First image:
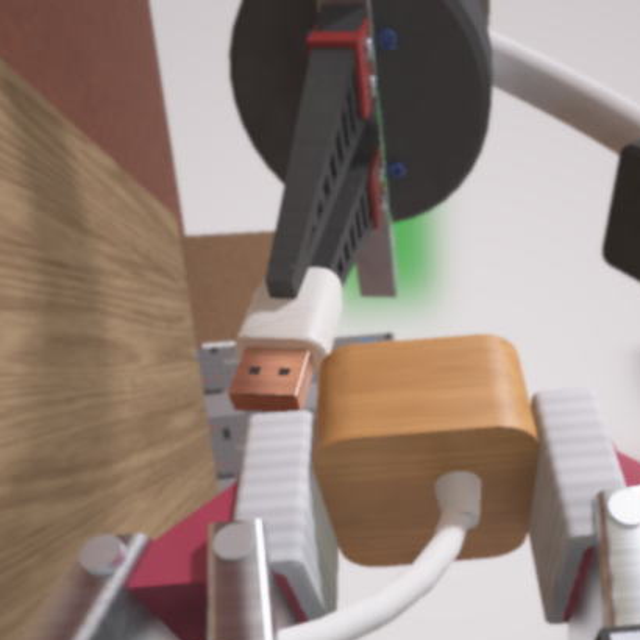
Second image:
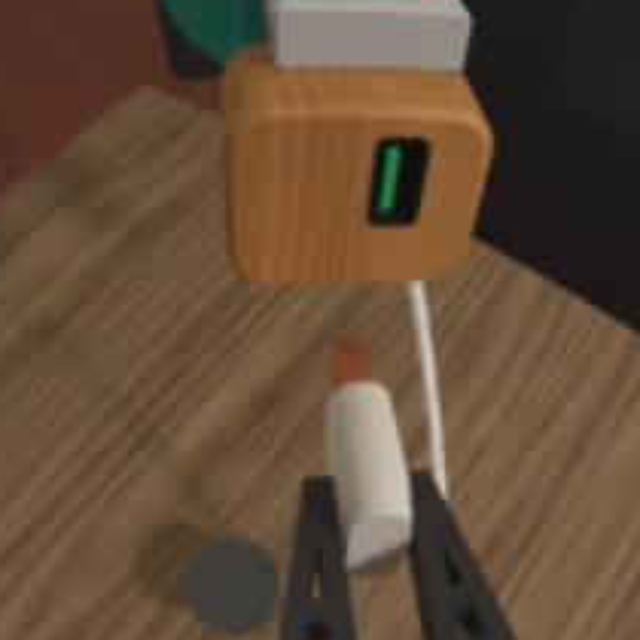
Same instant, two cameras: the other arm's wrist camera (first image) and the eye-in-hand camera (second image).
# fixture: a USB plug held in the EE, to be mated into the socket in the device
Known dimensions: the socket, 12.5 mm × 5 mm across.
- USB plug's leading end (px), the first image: [264, 404]
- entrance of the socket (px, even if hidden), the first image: [446, 390]
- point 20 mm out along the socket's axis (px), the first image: [437, 311]
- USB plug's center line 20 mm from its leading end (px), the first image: [290, 327]
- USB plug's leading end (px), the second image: [344, 364]
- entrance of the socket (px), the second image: [397, 183]
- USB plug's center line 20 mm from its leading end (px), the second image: [363, 465]
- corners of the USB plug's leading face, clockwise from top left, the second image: [331, 336], [361, 334], [356, 391], [328, 392]
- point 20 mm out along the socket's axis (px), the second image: [428, 294]
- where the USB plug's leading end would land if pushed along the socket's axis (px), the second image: [341, 339]
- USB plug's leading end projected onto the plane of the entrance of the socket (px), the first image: [261, 426]
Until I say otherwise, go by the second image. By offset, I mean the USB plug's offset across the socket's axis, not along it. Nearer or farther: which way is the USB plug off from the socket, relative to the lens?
Farther
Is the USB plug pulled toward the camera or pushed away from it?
pushed
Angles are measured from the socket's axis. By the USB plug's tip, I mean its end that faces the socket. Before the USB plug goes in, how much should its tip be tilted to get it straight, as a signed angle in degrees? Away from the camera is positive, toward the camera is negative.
-8.3°
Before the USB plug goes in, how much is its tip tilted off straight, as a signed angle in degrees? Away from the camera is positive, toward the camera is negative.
+8.3°
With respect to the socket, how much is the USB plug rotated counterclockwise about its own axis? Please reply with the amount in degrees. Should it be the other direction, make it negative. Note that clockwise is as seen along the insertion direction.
0.9
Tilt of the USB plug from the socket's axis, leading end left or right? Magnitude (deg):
2.5° left
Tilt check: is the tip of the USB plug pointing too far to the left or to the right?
left
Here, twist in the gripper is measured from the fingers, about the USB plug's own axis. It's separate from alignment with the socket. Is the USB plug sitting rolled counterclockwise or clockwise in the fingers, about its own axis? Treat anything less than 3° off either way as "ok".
ok
